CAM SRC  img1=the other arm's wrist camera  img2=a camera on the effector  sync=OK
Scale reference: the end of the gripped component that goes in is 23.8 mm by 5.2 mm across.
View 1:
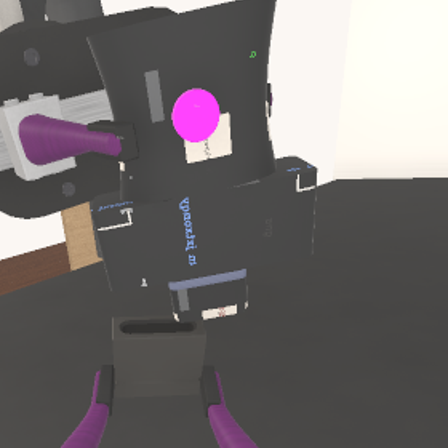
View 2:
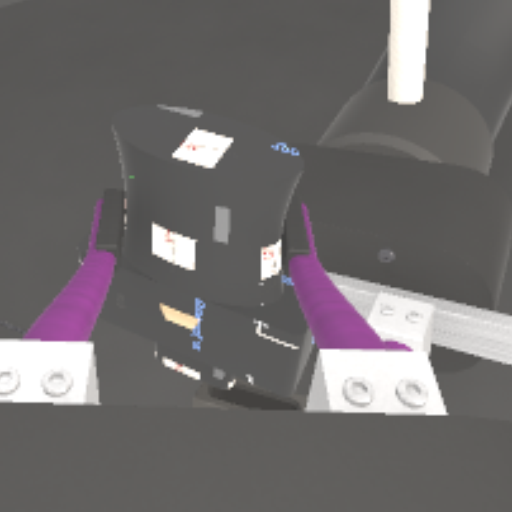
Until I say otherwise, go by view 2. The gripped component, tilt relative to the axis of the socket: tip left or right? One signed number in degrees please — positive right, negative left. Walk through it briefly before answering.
Tip at [193, 369]
50 mm back along its center line: [199, 236]
If it were straight, that would be at [174, 213]
The difference has a component of 23.6 px right
At about 4.25 px/mm, that's 23.6 / 4.25 = 5.6 mm
Its back end leans asin(5.6 / 50) = 6° that way, so its tip points left
Answer: -6
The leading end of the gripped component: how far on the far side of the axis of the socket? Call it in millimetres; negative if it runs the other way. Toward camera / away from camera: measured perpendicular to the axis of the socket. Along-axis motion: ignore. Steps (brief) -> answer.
View 2: tip at [193, 369], socket at [252, 398]
View 1: tip at [211, 314], socket at [158, 326]
Let g be the gap along the axis, d the offset away from view 2's camera, and s the offset to the right in view 2
s ≈ -15.2 mm
In view 2 it looks 8.1 mm out along the axis: 0.69 g + 0.72 d + 0.04 s = 8.1
In view 1 it looks 4.5 mm out along the axis: 0.78 g - 0.52 d - 0.34 s = 4.5
Solving: g = 4.4 mm, d = 7.9 mm
Answer: 7.9
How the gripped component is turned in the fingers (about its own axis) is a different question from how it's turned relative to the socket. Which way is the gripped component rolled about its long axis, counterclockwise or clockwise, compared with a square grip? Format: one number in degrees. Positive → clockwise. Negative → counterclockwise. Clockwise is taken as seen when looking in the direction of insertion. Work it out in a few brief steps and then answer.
Across its tip, its midline runs from [158, 353] to [230, 385]
Square in the fingers, that would run from [153, 367] to [234, 370]
So it's rolled about 25° clockwise
Answer: 25
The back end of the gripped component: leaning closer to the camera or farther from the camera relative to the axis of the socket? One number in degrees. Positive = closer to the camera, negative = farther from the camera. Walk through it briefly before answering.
Tip at [193, 369]
50 mm back along its center line: [199, 236]
If it were straight, that would be at [174, 213]
The difference has a component of 20.9 px closer to the camera
At about 2.26 px/mm, that's 20.9 / 2.26 = 9.2 mm
Its back end leans asin(9.2 / 50) = 11° that way, so its tip points farther from the camera
Answer: 11
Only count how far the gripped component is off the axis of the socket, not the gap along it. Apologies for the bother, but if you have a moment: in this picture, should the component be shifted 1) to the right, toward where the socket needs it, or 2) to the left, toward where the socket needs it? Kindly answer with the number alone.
1
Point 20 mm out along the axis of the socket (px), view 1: [160, 273]
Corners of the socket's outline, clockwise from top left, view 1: [122, 322], [192, 319], [194, 329], [122, 332]
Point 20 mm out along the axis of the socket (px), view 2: [248, 340]
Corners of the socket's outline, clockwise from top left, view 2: [216, 379], [299, 403], [292, 418], [208, 393]
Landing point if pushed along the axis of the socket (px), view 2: [195, 380]
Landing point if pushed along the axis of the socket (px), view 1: [209, 324]
